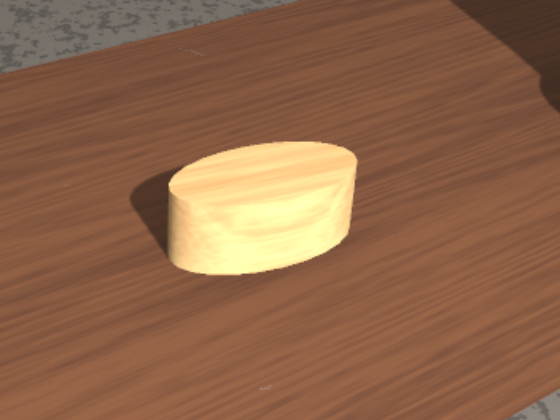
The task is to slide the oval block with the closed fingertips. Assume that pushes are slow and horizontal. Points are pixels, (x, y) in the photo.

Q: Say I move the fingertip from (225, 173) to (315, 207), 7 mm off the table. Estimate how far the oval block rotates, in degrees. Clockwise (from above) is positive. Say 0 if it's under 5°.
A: 31
